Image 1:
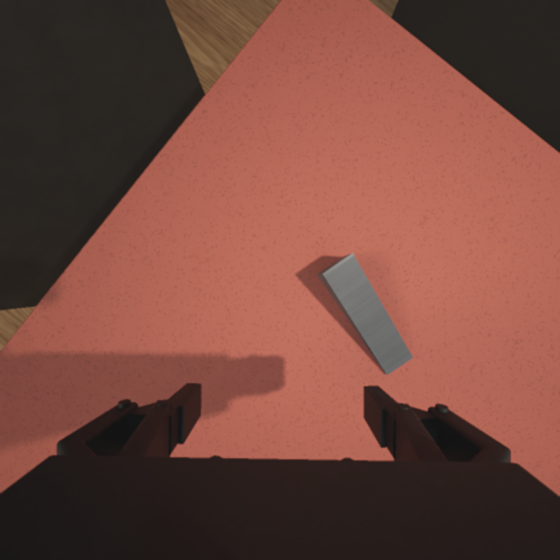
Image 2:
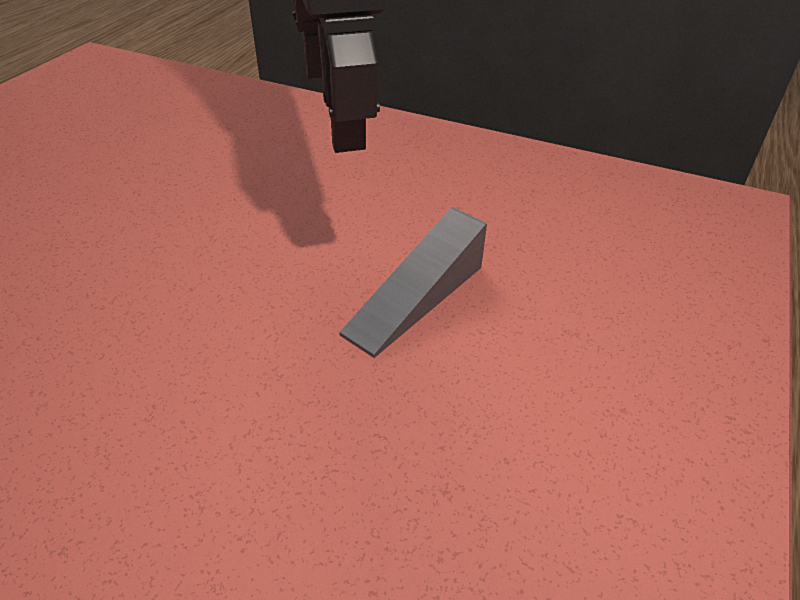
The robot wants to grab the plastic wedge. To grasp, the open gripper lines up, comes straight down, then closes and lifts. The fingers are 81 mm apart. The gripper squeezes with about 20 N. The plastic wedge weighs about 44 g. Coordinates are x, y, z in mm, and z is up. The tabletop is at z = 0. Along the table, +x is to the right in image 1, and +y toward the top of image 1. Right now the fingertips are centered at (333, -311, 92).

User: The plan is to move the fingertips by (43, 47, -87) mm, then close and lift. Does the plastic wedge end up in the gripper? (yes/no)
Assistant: yes

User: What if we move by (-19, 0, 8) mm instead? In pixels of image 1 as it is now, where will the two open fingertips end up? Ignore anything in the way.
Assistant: (157, 405) and (328, 408)

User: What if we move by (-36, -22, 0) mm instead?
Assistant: (130, 442) and (291, 445)

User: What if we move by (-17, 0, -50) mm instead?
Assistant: (197, 367) and (316, 369)

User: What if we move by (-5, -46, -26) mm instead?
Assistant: (206, 457) and (341, 459)

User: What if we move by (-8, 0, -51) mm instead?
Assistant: (211, 366) and (329, 368)

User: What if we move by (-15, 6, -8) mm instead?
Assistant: (177, 381) and (329, 383)

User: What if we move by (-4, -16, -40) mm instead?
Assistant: (213, 397) and (338, 399)
